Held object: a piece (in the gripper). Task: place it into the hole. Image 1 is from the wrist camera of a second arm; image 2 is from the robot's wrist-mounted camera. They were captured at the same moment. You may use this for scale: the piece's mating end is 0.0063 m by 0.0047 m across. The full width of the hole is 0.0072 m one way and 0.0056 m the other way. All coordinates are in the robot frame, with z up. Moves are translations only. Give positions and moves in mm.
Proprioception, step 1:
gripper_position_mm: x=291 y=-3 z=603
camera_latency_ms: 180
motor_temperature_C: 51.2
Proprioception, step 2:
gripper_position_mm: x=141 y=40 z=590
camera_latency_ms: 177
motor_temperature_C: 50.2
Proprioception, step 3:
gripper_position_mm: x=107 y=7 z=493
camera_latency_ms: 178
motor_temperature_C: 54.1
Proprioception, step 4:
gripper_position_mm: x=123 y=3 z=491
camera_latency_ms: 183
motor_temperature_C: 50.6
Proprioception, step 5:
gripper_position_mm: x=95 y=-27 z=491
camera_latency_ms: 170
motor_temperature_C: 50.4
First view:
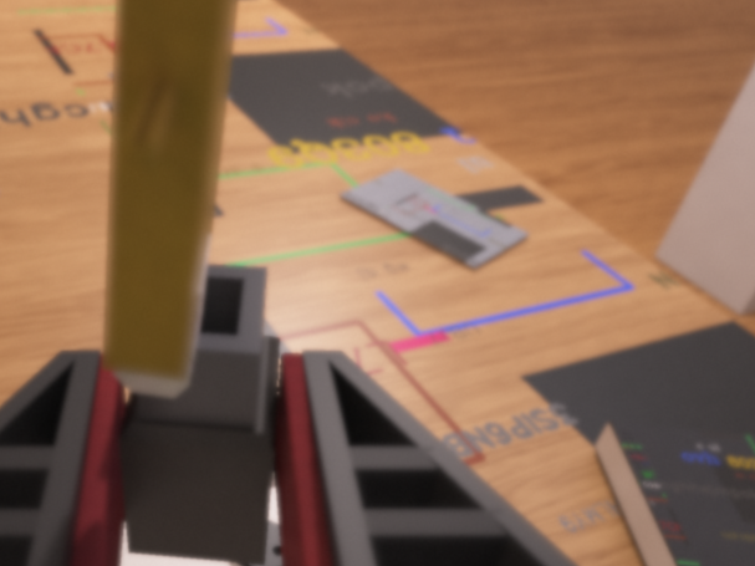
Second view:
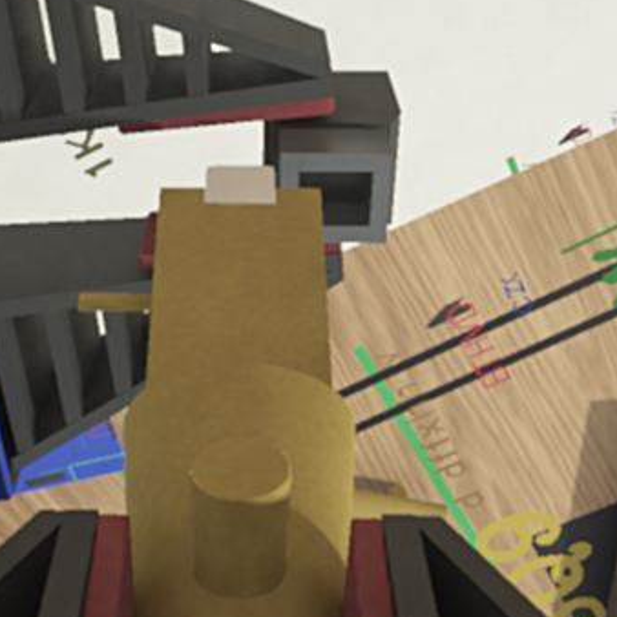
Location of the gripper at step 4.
x=123 y=3 z=491
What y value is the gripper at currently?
-27 mm
